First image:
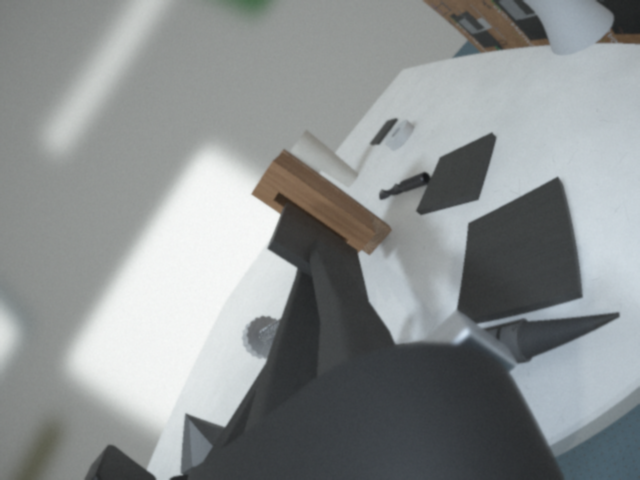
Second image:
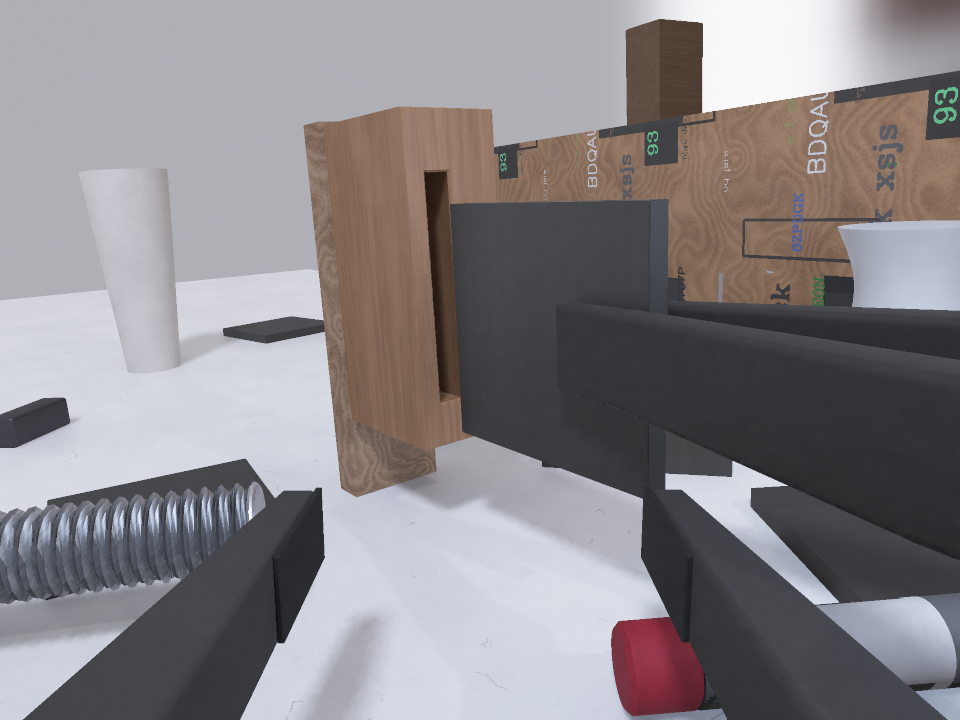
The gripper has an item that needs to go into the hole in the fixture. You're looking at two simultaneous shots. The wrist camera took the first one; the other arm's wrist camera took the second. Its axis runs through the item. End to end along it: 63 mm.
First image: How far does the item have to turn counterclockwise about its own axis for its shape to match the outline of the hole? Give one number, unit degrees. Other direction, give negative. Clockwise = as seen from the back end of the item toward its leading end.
0
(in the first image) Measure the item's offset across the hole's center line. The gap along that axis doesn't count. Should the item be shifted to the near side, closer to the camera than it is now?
Yes
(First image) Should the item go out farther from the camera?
No
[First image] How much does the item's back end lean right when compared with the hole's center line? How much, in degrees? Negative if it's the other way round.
1
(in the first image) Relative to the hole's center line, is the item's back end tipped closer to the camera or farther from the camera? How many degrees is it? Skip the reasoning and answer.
Closer, 1°
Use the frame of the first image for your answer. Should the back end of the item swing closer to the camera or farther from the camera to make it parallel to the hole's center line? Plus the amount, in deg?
Farther, 1°
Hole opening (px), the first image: (311, 220)
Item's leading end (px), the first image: (321, 229)
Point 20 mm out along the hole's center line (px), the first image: (310, 231)
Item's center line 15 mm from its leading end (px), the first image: (320, 238)
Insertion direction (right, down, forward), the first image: [0.03, -0.42, 0.91]
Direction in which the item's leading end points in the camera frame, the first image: [0.00, -0.41, 0.91]
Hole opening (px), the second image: (444, 289)
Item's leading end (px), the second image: (464, 320)
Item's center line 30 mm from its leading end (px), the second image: (544, 334)
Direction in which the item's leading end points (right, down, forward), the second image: [-0.63, -0.15, 0.77]
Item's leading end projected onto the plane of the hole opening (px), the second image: (448, 317)
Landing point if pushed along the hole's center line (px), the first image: (321, 226)
